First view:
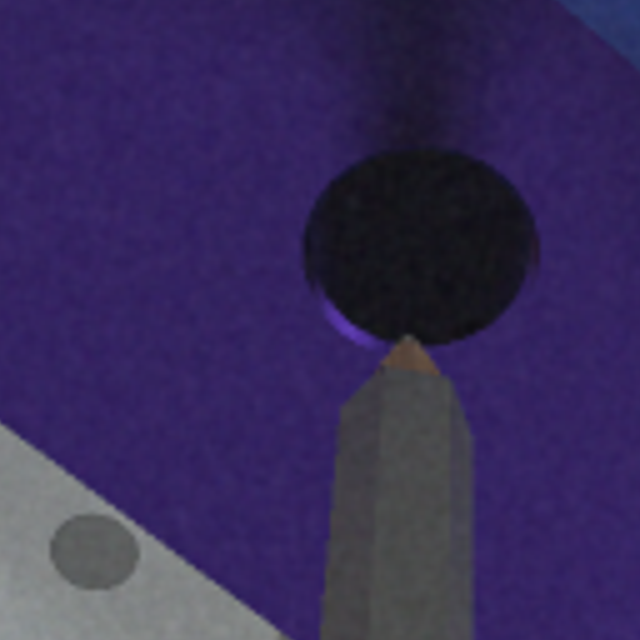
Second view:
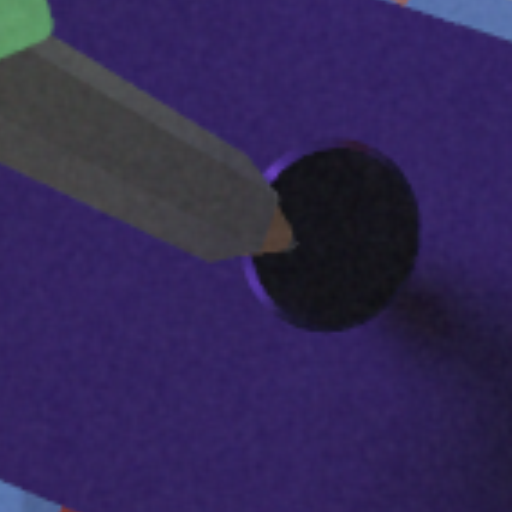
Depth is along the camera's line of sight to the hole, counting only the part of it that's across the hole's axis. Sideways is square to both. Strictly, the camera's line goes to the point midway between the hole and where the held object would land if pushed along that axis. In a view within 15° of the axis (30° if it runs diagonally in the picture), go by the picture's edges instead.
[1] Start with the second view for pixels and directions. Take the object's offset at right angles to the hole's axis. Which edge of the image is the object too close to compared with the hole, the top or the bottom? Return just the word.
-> bottom
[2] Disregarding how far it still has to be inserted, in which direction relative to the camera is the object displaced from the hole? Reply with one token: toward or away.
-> toward
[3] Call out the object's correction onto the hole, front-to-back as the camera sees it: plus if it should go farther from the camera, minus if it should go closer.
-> +1.7 mm
